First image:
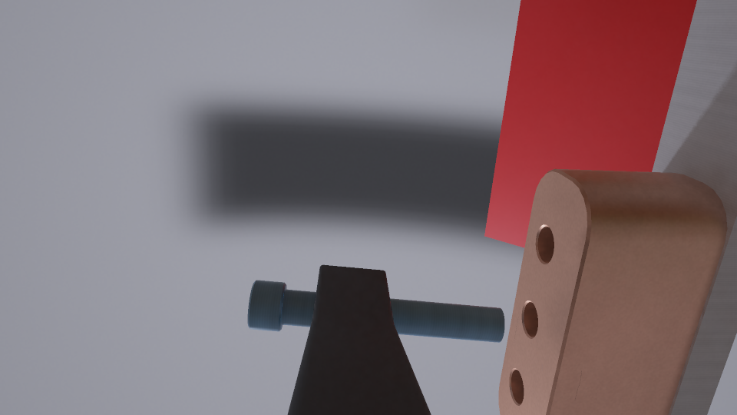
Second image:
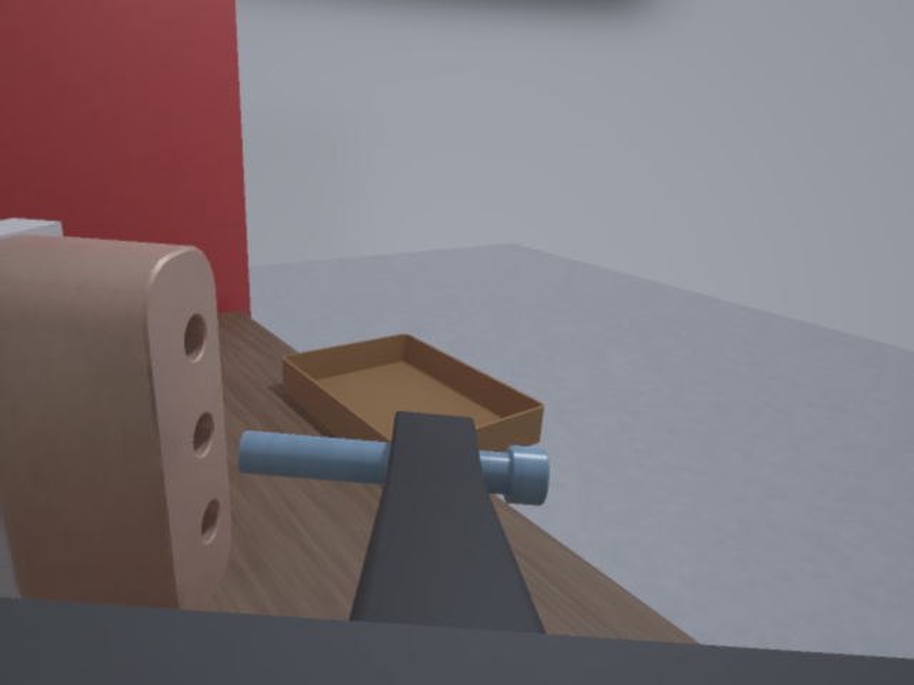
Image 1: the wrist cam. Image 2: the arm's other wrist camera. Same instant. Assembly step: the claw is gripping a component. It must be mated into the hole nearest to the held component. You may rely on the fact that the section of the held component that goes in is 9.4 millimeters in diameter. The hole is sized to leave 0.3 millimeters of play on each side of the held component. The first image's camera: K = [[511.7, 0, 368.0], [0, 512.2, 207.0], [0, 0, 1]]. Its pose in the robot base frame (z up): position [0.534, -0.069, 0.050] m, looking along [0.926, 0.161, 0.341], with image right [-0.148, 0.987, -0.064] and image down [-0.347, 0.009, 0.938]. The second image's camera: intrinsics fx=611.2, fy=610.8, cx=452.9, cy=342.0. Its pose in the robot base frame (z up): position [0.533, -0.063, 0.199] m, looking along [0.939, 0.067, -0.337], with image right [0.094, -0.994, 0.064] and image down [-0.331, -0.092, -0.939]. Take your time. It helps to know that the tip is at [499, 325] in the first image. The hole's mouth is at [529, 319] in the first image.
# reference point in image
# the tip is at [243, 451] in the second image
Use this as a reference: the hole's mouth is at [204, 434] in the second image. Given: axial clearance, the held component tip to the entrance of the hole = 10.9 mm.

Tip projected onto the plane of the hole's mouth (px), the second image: [195, 447]
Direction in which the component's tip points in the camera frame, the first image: [0.99, 0.10, 0.06]
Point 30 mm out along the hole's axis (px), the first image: [428, 320]

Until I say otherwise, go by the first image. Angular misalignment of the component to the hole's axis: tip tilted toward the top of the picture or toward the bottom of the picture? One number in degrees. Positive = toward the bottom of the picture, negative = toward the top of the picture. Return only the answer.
5

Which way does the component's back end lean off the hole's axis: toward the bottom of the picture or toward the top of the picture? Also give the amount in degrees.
Up, 5°
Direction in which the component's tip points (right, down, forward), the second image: [-0.99, -0.10, -0.06]

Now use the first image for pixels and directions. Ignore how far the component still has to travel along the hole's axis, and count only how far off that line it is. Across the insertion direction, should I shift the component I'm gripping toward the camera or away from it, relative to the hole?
I should shift it away from the camera.

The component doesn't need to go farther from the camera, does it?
Yes, it does.

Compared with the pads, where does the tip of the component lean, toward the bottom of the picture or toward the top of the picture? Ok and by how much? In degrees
0°
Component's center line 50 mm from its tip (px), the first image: [319, 309]
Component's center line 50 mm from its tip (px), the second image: [465, 470]
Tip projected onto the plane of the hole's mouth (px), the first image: [536, 324]

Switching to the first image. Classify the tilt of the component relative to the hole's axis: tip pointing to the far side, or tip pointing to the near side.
Near side

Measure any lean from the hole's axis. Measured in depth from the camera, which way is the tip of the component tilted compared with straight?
Toward the camera
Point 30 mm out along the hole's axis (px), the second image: [332, 445]
